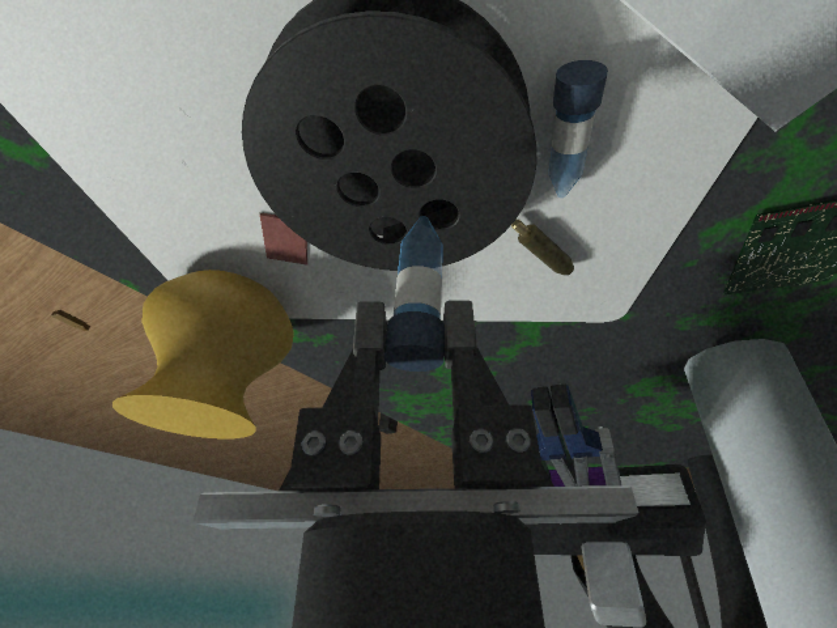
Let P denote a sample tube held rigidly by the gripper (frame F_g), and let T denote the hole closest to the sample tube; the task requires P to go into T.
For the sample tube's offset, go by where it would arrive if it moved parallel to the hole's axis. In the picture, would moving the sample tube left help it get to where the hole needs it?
Yes
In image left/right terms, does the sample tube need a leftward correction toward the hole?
Yes
